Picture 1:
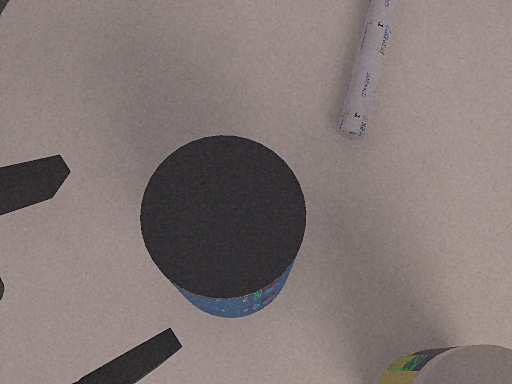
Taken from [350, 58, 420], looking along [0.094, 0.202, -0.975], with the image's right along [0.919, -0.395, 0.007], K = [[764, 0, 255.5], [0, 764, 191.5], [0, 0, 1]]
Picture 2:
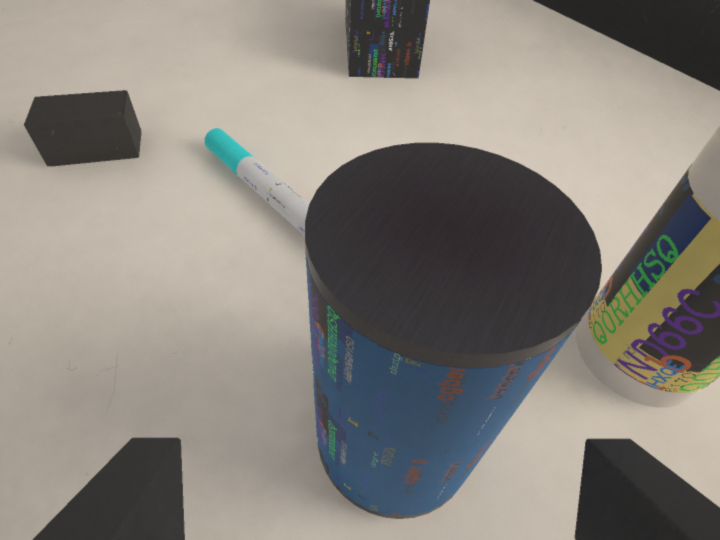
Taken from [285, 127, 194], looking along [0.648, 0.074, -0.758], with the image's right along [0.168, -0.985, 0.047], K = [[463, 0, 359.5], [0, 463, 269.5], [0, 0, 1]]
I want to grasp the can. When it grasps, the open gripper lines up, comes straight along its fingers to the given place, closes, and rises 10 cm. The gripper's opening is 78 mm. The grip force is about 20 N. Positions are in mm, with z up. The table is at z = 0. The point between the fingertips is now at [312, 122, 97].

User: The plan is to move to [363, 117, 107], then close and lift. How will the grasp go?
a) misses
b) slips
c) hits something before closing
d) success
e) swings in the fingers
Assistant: d

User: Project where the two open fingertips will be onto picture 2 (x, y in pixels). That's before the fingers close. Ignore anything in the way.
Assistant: [278, 267] and [585, 273]

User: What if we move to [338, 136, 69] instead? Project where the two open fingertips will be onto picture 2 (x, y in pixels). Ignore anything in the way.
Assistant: [197, 413] and [476, 414]

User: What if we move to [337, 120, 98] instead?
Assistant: [238, 377] and [574, 379]

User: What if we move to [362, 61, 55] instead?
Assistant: [461, 403] and [695, 404]

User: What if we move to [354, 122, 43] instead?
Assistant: [273, 407] and [499, 408]

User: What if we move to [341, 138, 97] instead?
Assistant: [169, 350] and [497, 354]

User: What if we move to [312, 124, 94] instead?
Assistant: [181, 495] and [566, 494]
